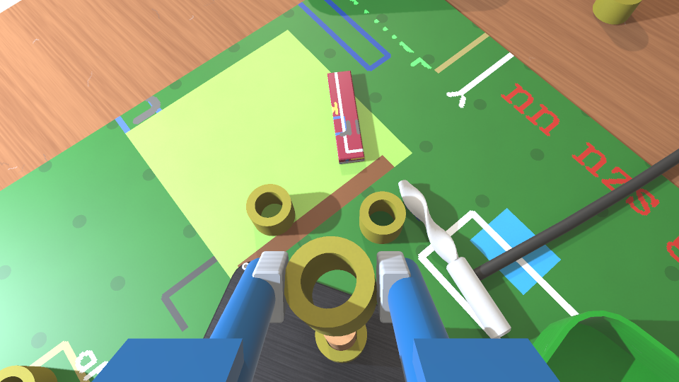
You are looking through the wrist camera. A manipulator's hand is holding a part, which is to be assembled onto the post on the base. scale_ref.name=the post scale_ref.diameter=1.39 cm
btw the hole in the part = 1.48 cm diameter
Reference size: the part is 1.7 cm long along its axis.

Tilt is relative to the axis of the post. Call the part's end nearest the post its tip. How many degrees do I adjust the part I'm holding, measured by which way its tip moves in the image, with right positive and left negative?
-5°
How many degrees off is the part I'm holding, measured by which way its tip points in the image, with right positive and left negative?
5°
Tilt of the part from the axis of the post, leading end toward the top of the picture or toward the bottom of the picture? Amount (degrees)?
down, 2 degrees
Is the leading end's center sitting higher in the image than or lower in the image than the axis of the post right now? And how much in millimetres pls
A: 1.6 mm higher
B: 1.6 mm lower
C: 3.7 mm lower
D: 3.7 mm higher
D
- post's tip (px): (339, 327)
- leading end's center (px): (336, 294)
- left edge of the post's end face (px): (322, 327)
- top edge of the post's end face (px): (339, 309)
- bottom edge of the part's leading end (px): (336, 336)
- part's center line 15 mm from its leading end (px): (329, 282)
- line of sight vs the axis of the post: 6 degrees
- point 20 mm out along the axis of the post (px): (337, 321)
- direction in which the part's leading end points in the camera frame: [0.12, 0.42, 0.90]
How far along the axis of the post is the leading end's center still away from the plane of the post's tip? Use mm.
Unclear when looking along the axis: about 46 to 65 mm. A side view would settle it.
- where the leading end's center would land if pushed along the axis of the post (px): (341, 317)
